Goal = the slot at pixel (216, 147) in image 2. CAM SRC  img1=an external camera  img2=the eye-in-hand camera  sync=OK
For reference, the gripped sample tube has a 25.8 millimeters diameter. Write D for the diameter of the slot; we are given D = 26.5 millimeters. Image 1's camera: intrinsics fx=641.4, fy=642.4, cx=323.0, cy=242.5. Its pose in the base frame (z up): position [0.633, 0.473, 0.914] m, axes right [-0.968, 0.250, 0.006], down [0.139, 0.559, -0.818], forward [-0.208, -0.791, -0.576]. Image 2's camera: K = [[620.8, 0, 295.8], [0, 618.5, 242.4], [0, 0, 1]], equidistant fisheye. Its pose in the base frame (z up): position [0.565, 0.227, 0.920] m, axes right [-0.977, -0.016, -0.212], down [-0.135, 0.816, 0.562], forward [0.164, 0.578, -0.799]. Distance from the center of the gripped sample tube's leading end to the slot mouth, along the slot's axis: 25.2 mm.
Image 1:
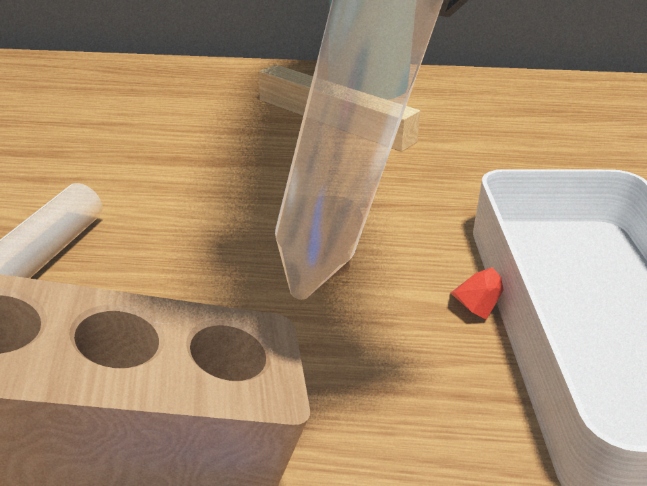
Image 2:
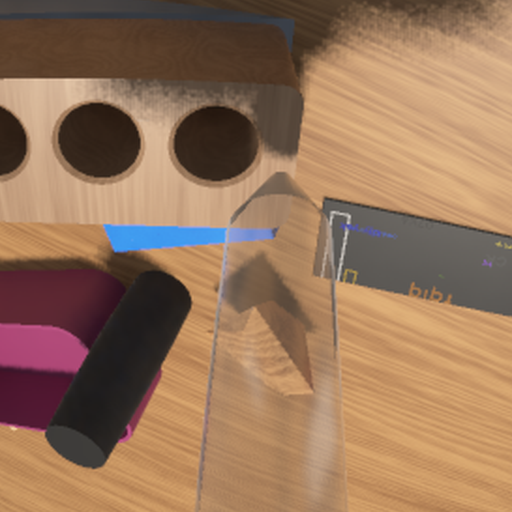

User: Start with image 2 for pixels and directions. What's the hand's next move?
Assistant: Tilt the gripped sample tube's tail end 6 degrees right and 4 degrees to the near side, pivoting on its tip. Shift the gripped sample tube 1.81 cm left and 0.15 cm to the far side. Then slide it straight in.
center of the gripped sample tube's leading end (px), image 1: (299, 292)
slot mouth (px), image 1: (229, 348)
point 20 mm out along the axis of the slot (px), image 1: (244, 304)
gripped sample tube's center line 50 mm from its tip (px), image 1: (337, 167)
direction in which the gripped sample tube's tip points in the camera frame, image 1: [-0.24, 0.77, 0.60]
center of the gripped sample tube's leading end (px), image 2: (281, 181)
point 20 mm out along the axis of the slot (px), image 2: (215, 180)
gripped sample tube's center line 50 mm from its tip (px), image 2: (276, 319)
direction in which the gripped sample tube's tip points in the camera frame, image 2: [0.00, -0.66, 0.75]
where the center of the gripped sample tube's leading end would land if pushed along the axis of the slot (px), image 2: (274, 138)
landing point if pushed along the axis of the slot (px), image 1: (278, 347)
